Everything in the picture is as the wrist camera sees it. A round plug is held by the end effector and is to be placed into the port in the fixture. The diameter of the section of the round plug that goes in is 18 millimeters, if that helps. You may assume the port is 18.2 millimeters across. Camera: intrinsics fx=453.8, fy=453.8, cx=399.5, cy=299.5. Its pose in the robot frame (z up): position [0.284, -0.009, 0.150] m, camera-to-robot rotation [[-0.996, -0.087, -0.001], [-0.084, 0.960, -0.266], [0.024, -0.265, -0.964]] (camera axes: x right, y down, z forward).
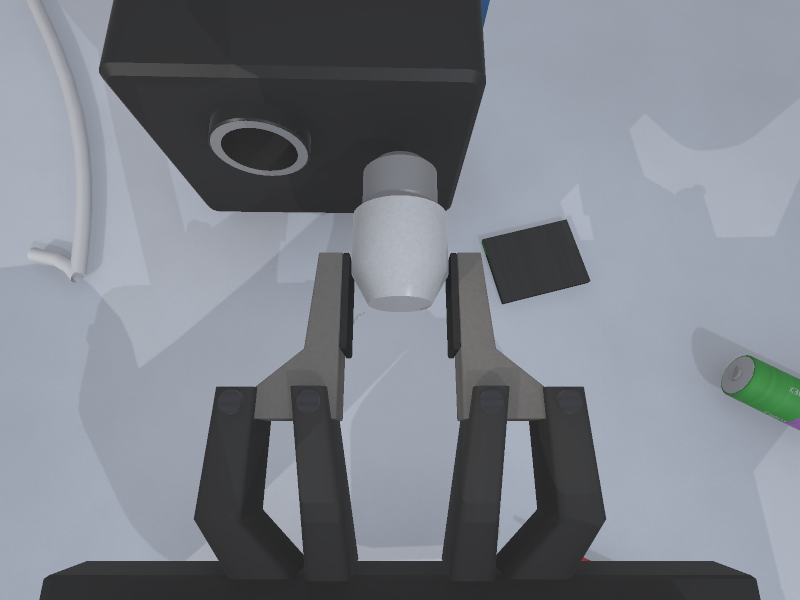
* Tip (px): (400, 165)
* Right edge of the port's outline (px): (297, 154)
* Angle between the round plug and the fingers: 2°
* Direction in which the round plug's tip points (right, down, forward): [0.00, -0.96, 0.26]
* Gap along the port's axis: 4 mm
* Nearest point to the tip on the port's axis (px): (259, 164)
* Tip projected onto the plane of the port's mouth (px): (400, 152)
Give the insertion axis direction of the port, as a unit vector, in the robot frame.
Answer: [0.08, -1.00, 0.00]
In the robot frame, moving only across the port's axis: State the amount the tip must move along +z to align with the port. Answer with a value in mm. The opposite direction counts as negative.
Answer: 0
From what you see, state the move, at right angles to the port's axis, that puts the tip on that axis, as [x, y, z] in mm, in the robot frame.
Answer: [34.4, 2.8, -0.3]
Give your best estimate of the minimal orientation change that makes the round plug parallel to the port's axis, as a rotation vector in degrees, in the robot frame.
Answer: [0, 0, 0]
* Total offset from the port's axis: 34 mm
